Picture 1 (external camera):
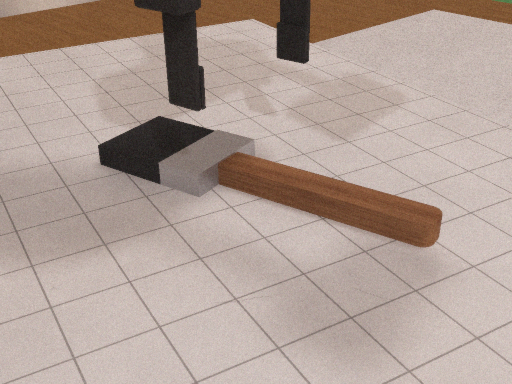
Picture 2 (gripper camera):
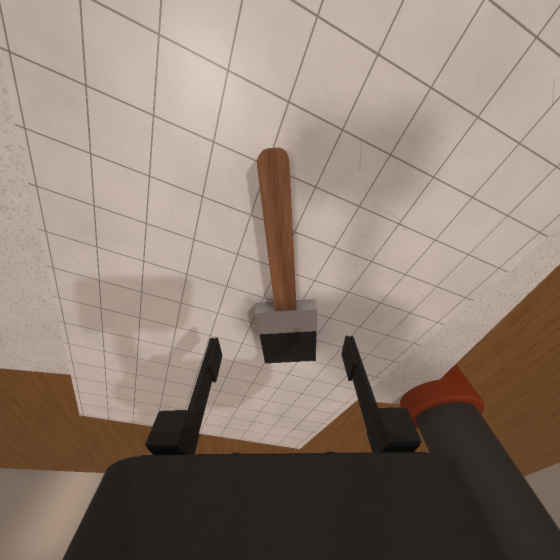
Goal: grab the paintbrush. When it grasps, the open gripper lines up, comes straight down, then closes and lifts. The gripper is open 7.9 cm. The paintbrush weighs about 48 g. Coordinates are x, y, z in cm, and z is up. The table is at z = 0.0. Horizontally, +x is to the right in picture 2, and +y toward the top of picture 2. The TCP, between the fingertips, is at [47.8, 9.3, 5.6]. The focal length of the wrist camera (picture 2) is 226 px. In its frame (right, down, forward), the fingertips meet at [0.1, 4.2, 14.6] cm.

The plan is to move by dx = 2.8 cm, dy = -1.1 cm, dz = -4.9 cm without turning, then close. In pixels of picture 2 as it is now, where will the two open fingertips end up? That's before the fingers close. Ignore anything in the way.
[268, 308] and [360, 306]

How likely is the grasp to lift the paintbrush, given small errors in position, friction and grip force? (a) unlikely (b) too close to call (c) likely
a

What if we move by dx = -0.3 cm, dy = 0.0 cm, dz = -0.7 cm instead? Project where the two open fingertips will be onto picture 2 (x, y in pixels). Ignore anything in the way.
[218, 337] and [336, 336]

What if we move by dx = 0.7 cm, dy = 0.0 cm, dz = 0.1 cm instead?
[231, 347] and [353, 345]
